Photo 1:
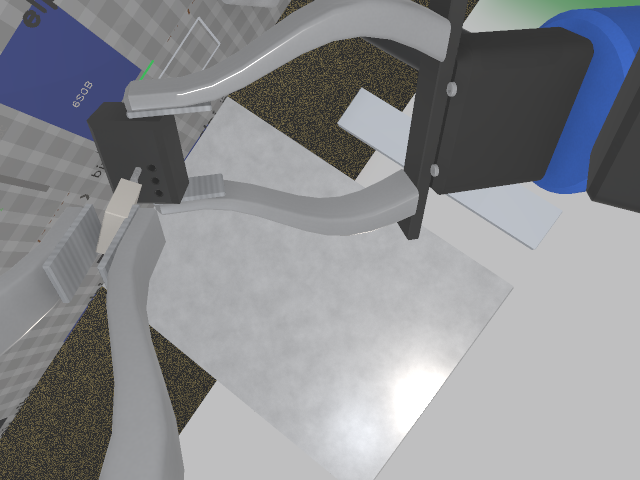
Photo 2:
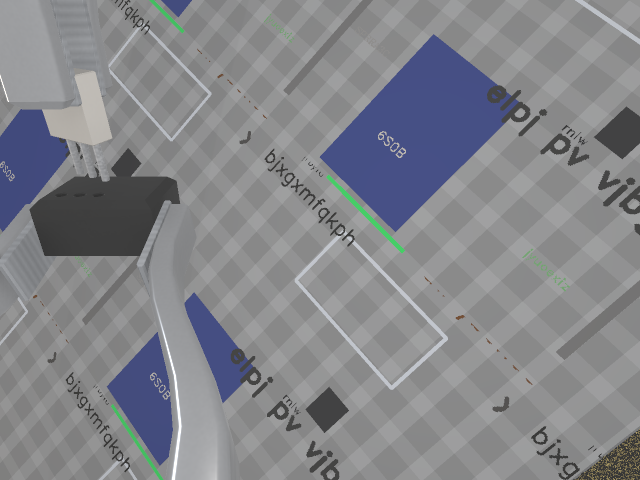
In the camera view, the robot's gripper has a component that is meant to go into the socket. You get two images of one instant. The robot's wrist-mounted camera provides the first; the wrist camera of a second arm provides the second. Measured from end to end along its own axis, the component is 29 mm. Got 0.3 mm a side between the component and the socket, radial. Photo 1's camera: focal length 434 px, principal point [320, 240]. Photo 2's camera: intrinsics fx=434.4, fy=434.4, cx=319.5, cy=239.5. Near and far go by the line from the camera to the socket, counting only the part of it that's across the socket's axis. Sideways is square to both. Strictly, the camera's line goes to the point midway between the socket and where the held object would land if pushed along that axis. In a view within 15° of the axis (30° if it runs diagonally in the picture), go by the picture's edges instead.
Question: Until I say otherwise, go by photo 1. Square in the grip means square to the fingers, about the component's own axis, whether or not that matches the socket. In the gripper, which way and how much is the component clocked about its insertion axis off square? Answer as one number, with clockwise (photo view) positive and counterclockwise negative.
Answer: 26.3°
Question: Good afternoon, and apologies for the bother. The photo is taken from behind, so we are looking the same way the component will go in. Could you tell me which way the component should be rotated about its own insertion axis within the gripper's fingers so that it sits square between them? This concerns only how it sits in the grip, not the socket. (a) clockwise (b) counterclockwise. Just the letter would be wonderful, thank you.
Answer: b
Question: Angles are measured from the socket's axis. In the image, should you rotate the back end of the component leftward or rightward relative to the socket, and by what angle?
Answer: Leftward, 4.3°
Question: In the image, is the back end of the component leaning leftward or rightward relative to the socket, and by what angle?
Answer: Rightward, 4.3°
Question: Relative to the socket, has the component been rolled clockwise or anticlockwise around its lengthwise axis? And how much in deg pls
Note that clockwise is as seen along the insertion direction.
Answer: clockwise, 26.3 deg
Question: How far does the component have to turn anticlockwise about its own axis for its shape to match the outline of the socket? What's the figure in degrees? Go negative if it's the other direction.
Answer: 26.3
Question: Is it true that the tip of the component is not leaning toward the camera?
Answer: Yes
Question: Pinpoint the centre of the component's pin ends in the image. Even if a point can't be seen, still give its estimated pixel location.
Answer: [135, 181]
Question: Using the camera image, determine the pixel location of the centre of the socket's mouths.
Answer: [155, 181]
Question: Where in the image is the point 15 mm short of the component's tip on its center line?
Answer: [123, 207]
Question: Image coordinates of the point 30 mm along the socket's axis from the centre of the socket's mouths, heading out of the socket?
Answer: [124, 237]
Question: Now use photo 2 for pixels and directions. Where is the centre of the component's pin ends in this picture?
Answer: [93, 176]
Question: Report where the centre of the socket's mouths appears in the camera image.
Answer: [79, 194]
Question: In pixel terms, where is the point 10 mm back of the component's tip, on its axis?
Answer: [83, 142]
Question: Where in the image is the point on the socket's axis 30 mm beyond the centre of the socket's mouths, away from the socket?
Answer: [48, 79]
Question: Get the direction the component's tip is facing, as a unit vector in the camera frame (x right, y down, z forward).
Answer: [-0.01, 0.84, 0.54]
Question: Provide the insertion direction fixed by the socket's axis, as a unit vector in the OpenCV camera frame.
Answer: [0.00, 0.89, 0.46]
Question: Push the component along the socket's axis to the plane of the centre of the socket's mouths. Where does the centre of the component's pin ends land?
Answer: [96, 188]
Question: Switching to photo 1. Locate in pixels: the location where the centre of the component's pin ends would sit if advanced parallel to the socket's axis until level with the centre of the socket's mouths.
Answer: [138, 175]
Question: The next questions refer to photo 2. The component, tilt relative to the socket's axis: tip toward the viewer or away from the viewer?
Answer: away
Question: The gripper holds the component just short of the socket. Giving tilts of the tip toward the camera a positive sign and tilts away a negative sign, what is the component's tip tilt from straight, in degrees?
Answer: -5.3°
